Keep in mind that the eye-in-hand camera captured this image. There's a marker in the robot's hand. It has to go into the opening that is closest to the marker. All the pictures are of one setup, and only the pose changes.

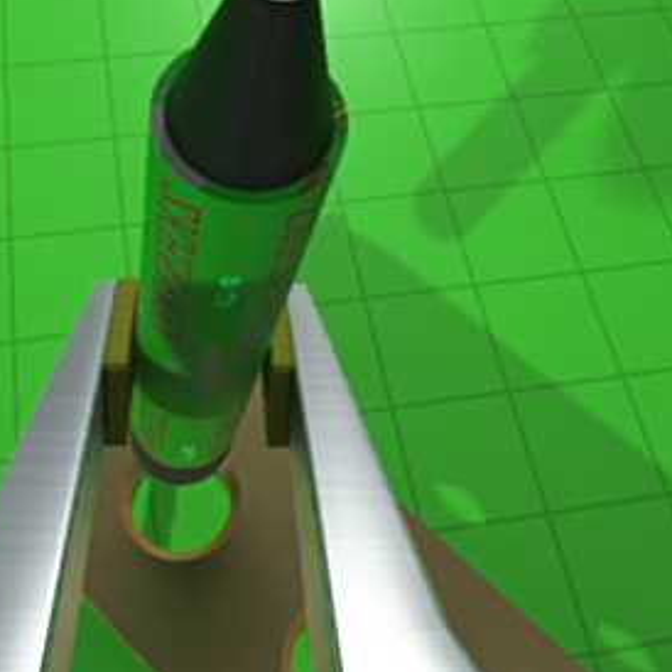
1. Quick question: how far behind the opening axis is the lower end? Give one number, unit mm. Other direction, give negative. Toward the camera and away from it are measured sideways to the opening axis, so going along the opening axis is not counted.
2.8

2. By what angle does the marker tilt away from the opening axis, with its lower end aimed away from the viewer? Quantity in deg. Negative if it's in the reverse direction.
6

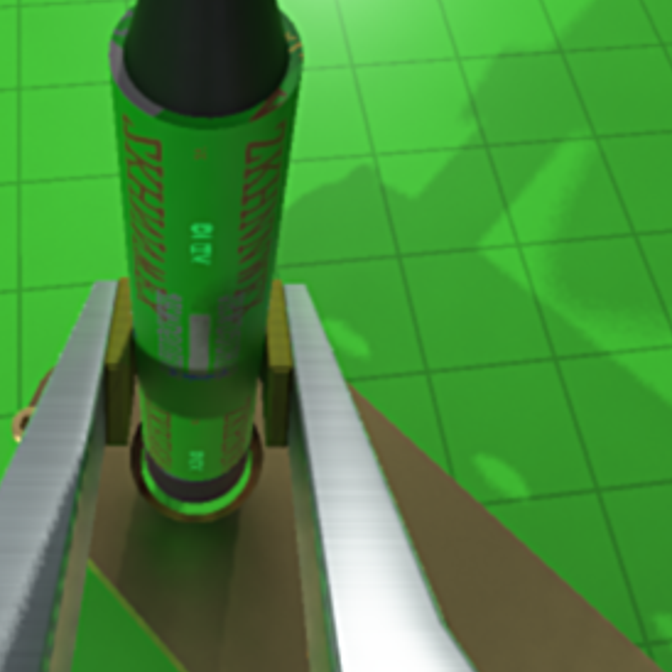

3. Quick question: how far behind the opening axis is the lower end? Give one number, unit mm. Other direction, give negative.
0.0

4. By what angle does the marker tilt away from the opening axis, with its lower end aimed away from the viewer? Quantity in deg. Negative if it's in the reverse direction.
0

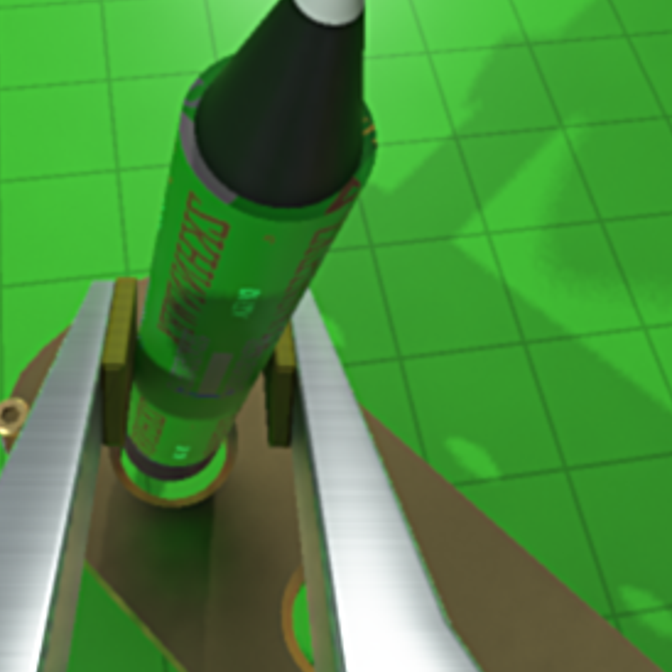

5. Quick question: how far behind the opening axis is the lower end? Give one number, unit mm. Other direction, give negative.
0.4

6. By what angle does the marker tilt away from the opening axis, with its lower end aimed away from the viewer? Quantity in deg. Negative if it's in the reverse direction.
7

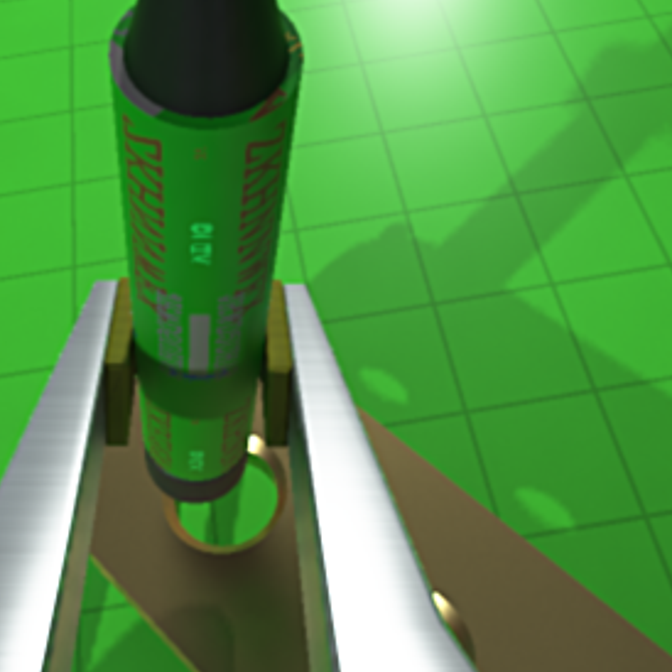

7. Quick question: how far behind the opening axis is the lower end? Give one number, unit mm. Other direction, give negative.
0.8

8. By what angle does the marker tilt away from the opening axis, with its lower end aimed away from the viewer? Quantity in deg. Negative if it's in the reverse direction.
9

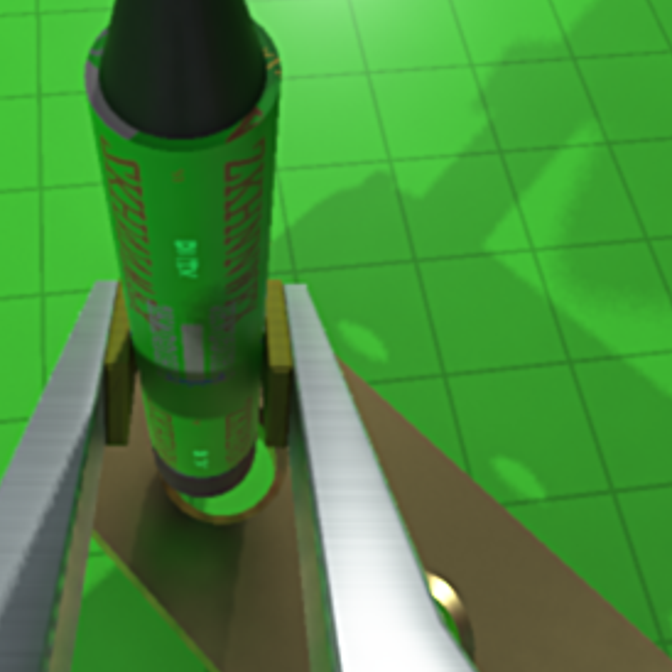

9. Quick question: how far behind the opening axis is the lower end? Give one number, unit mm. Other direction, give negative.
0.0

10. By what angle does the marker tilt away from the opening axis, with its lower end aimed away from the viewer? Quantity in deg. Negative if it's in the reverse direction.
2

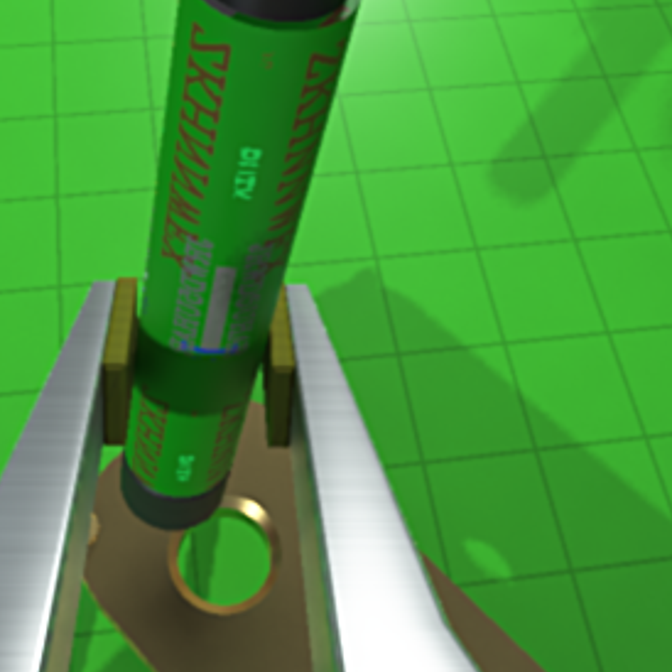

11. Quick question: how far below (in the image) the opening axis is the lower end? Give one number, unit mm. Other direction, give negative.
0.2

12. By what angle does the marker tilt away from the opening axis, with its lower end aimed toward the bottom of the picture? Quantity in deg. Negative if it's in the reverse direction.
9

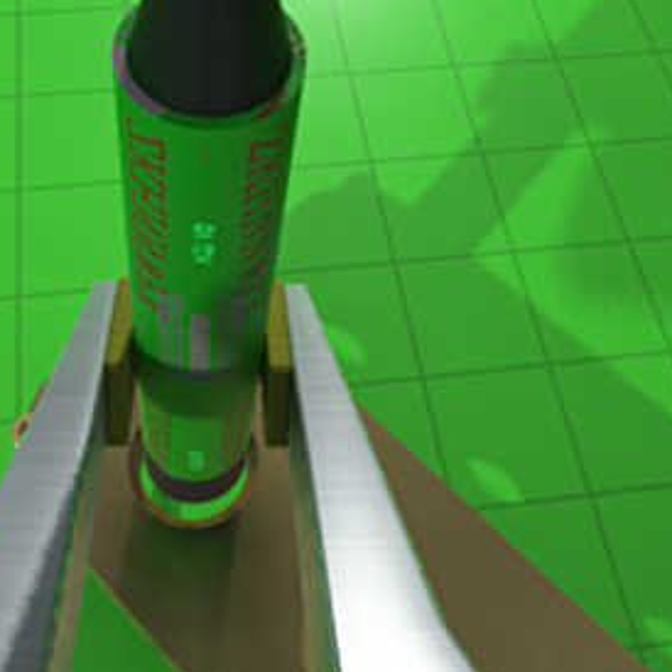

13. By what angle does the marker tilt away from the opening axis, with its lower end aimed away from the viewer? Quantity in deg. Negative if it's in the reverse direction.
0
